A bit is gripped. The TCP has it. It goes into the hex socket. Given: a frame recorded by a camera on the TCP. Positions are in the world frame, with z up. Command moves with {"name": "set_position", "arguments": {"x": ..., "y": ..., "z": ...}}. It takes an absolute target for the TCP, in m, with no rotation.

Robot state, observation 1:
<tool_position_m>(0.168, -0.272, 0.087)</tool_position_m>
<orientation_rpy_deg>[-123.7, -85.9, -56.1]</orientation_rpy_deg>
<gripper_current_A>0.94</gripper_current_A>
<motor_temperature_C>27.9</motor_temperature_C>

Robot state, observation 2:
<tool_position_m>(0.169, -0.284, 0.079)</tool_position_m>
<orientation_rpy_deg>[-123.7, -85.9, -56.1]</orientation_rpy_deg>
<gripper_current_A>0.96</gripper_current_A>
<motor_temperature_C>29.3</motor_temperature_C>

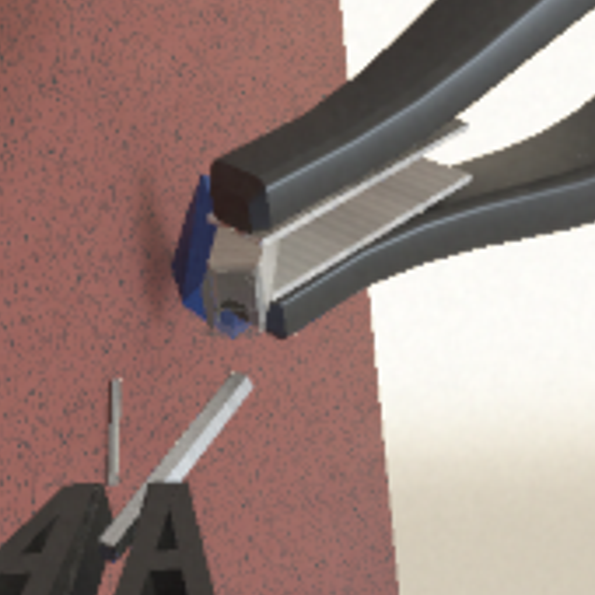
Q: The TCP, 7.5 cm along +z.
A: {"name": "set_position", "arguments": {"x": 0.169, "y": -0.284, "z": 0.154}}
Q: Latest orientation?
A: [-123.7, -85.9, -56.1]
